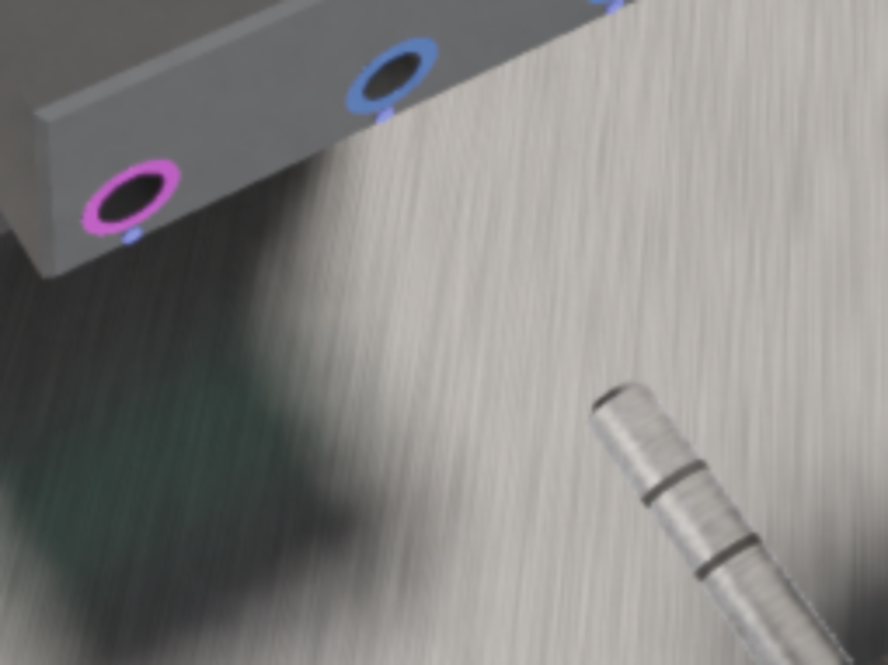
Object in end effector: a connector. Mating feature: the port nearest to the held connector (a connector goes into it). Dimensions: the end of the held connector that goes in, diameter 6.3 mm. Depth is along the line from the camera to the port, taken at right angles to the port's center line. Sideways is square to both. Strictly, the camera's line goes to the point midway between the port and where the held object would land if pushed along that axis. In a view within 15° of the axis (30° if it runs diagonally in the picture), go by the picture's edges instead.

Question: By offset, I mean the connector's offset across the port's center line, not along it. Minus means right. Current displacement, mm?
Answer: 1.7 mm
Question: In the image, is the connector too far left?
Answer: Yes
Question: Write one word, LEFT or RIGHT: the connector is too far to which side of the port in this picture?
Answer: LEFT
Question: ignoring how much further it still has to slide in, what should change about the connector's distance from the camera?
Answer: make it closer
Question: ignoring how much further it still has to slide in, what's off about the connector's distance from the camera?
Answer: it's too far
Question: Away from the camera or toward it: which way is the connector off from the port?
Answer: away
